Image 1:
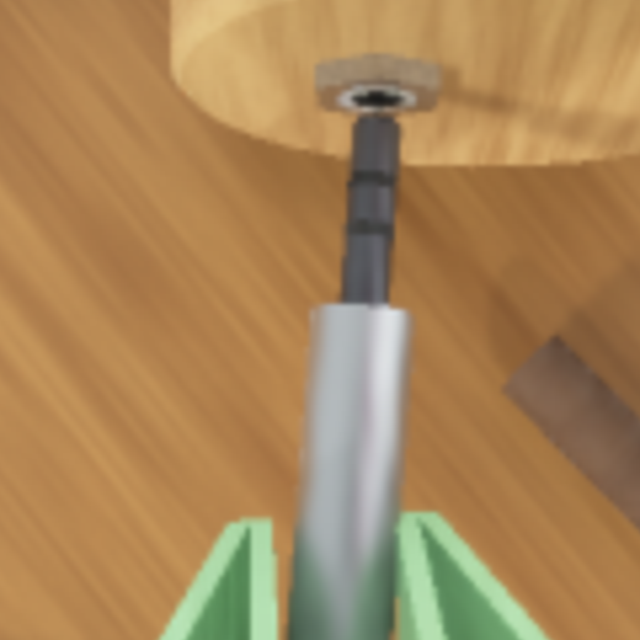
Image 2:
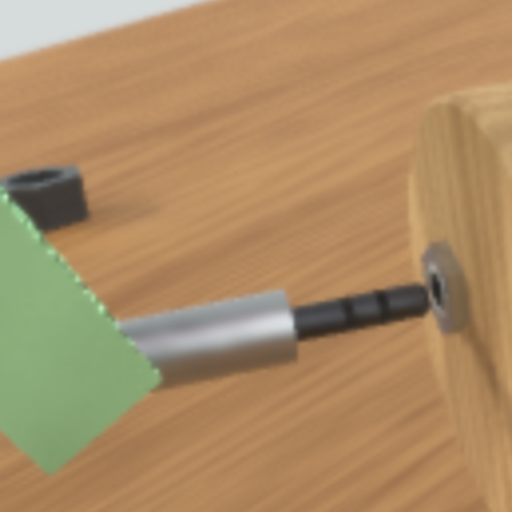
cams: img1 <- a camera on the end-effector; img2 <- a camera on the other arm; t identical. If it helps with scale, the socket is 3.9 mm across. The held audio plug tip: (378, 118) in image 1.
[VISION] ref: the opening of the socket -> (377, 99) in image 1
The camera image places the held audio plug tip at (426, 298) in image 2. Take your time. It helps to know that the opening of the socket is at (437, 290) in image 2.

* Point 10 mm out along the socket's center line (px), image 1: (377, 239)
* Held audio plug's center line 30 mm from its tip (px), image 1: (346, 543)
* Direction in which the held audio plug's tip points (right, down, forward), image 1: [0.07, -0.99, 0.08]
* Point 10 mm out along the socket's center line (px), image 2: (341, 311)
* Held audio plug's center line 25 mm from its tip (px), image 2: (178, 348)
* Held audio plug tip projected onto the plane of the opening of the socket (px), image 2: (438, 295)
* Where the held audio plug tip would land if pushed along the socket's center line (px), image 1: (378, 101)
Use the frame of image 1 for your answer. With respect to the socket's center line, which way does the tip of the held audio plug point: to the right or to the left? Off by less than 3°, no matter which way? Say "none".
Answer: Right
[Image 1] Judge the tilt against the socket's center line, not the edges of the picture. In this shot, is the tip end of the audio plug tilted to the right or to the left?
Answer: It's tilted to the right.
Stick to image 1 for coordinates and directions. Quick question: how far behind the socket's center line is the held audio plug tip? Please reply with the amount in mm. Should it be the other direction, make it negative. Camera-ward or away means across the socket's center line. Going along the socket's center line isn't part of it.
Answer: 1
